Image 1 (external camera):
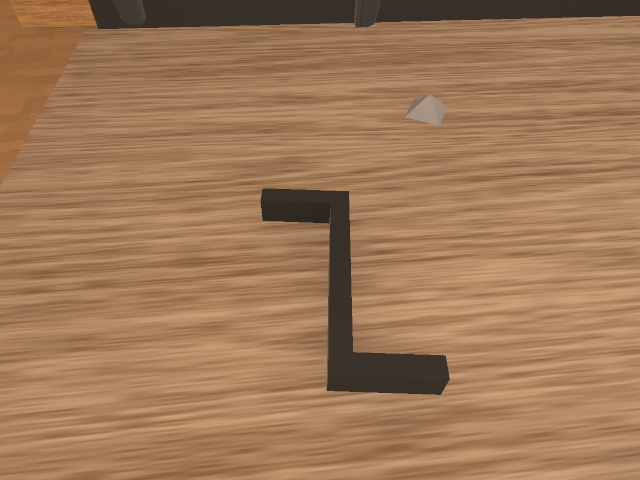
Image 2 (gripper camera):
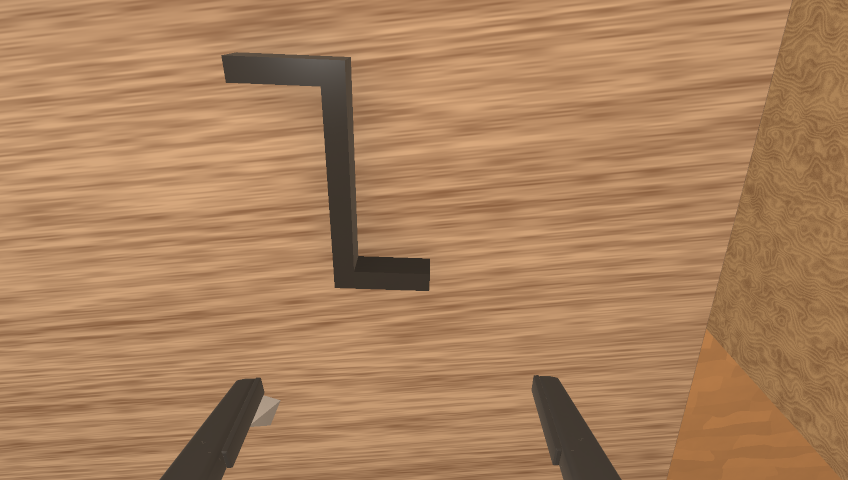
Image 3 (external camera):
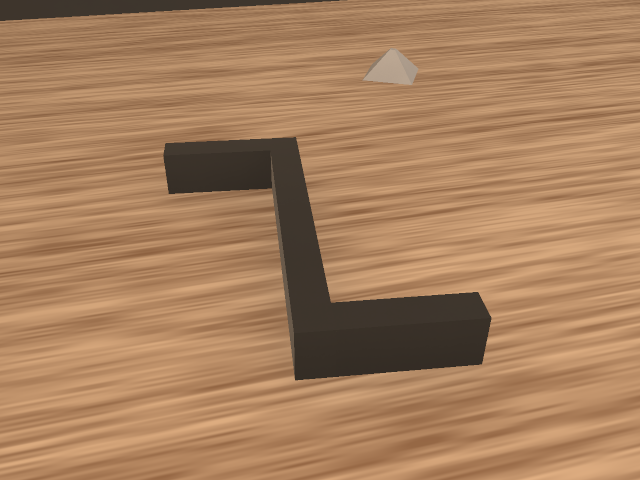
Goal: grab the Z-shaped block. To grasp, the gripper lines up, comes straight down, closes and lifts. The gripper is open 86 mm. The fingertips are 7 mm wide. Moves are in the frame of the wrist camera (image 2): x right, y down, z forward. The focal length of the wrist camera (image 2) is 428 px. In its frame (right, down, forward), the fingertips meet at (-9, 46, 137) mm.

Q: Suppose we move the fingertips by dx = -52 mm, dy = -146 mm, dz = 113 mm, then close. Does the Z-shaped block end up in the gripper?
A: No.

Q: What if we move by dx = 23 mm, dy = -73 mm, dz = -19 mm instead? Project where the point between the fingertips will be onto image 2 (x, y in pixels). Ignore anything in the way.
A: (477, 140)

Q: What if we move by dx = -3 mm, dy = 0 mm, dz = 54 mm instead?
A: (399, 342)

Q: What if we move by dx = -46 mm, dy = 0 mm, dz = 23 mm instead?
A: (278, 362)

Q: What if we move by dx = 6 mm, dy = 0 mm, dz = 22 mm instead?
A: (418, 363)

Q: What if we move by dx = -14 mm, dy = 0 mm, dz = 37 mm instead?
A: (367, 352)

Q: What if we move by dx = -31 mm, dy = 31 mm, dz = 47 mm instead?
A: (332, 419)

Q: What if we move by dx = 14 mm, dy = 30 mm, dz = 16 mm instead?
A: (439, 451)

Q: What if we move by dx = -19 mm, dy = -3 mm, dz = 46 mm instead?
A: (360, 340)
